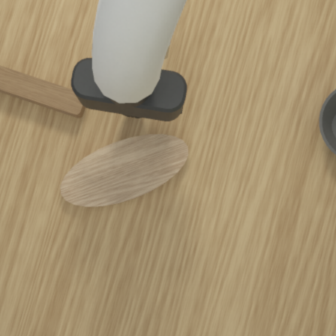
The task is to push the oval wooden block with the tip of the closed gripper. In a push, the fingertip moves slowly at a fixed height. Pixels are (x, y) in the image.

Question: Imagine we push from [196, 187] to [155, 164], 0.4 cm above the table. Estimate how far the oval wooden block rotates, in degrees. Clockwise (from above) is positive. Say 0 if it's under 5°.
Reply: -18
